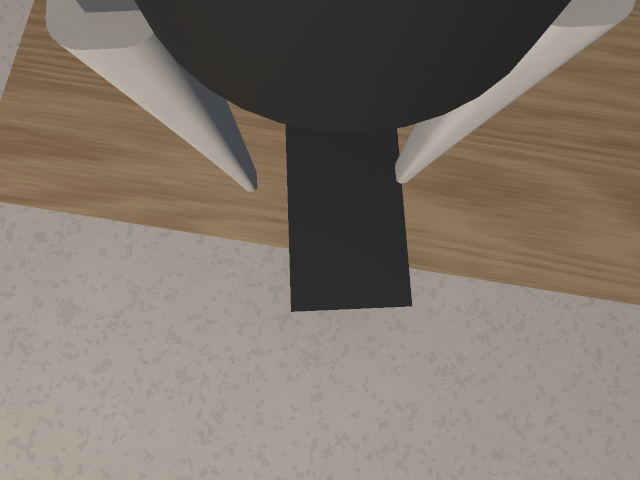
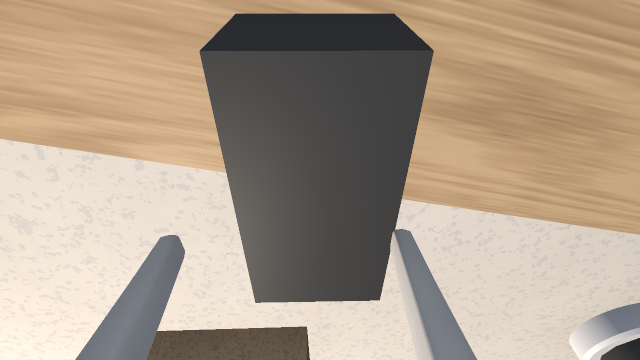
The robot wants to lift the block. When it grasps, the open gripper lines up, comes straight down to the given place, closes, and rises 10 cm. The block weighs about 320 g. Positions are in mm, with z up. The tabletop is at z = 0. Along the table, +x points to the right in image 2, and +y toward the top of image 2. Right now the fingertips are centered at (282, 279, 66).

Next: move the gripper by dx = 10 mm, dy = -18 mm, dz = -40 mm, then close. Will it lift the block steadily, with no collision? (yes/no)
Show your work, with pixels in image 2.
Open fingertips: (244, 203) and (391, 199)
Their height above the table: 26 mm
Way in: clear.
The fingers overlap it by 23 mm from their tips.
Width at the pads: 60 mm
Once gripped, the pads press on it head-on.
Weight: about 320 g
Center of mass: (316, 175), 14 mm horizontally from the middle of where it's gripped
The pads can hold that.
Answer: yes
